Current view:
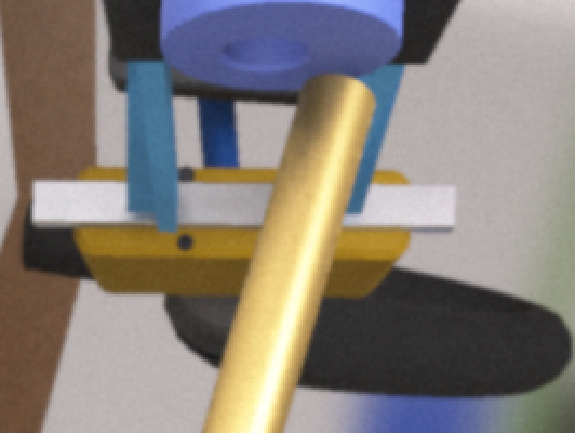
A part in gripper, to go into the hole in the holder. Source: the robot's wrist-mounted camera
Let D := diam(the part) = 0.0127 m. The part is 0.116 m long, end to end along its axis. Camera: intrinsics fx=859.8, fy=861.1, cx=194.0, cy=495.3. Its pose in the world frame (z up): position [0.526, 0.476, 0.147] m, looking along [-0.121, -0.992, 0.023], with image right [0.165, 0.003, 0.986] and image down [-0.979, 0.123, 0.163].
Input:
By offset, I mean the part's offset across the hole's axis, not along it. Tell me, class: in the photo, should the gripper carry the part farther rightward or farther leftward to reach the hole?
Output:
It should carry it farther leftward.
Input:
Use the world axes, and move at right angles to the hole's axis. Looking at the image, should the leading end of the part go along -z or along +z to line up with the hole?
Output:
-z
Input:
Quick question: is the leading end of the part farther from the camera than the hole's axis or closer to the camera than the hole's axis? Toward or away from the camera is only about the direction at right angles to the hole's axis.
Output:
Farther
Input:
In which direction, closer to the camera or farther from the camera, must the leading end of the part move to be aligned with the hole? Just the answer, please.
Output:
Closer
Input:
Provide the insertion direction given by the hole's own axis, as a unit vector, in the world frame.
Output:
[0.99, 0.02, -0.15]
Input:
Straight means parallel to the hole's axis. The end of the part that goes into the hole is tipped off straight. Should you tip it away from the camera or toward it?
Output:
toward
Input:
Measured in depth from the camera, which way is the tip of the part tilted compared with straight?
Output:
Away from the camera
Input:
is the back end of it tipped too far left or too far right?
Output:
left
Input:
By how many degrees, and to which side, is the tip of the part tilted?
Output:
14° to the right
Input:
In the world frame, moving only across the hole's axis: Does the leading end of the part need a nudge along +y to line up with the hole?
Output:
Yes
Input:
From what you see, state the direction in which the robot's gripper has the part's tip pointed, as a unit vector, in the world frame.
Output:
[0.97, -0.22, 0.12]
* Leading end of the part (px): [338, 98]
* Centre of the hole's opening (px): [265, 55]
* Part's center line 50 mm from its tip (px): [258, 377]
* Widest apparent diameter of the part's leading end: 75 px
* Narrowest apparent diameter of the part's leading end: 45 px
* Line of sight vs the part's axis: 58°
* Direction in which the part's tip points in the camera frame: [0.28, -0.95, 0.11]
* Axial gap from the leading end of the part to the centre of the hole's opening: 4.0 mm
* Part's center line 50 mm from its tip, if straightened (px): [327, 397]
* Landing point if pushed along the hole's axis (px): [339, 73]
